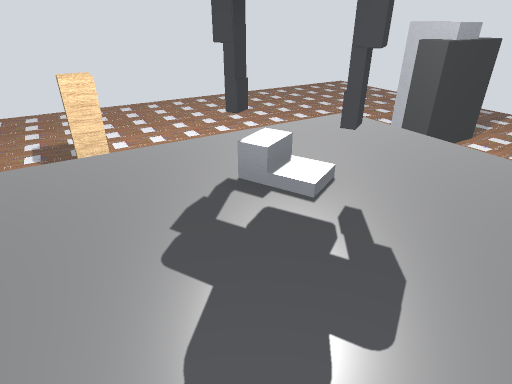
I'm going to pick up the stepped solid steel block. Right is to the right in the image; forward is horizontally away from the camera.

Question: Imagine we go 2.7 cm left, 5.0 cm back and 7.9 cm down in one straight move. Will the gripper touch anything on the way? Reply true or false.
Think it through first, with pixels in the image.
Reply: Path of the gripper's tip: [289, 117] to [263, 211]
Height above the table: 6.6 cm to -1.3 cm
After 8.2 cm, a finger hits the table at [326, 204].
Answer: true
